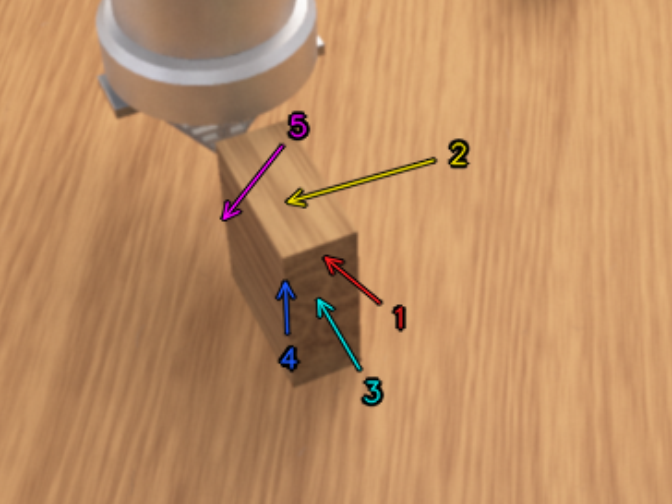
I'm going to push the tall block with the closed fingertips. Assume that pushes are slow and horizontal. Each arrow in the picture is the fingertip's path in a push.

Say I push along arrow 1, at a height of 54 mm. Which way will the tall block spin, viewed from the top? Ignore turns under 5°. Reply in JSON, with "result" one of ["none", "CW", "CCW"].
{"result": "none"}
